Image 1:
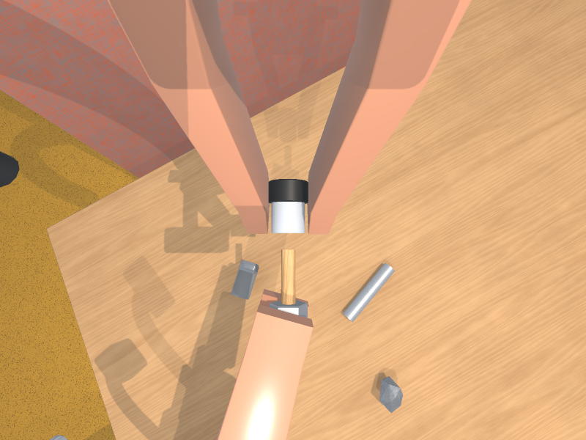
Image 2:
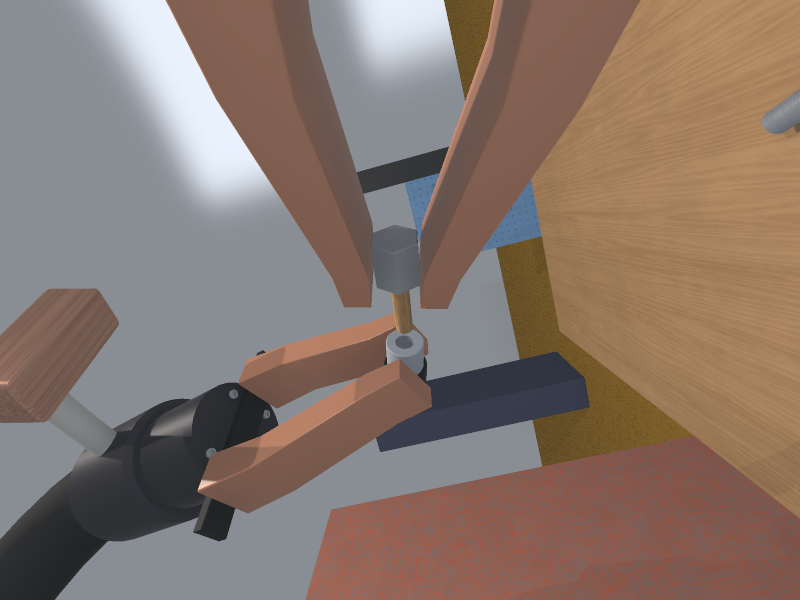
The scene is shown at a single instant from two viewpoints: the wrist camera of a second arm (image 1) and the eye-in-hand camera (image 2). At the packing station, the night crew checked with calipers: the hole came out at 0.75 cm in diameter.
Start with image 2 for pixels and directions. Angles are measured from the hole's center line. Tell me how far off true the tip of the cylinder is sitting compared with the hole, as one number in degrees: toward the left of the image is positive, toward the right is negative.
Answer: -4°
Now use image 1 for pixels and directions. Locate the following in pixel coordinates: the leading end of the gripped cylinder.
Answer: (288, 249)
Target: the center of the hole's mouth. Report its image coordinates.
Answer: (288, 233)
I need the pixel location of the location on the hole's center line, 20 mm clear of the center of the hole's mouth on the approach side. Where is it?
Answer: (287, 275)
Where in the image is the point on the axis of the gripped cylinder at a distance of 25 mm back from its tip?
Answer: (288, 304)
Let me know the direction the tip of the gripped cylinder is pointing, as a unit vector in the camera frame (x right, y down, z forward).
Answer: [0.00, -1.00, 0.09]
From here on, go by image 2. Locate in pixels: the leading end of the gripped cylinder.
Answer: (404, 327)
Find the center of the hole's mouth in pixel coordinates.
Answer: (404, 341)
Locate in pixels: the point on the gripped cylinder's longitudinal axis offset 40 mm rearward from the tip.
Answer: (394, 243)
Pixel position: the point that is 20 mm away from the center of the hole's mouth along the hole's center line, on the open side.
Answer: (403, 305)
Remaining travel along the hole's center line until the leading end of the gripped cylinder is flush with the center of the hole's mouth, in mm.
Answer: 7.9 mm
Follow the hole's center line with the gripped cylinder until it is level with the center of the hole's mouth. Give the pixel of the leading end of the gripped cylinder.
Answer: (404, 341)
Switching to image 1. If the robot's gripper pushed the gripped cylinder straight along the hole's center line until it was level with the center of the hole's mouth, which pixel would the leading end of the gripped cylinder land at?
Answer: (288, 233)
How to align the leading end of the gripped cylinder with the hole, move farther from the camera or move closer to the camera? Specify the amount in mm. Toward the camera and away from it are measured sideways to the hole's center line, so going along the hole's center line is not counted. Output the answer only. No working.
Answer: 0.0 mm
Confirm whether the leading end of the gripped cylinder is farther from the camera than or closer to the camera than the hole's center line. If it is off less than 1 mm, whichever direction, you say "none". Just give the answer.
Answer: none
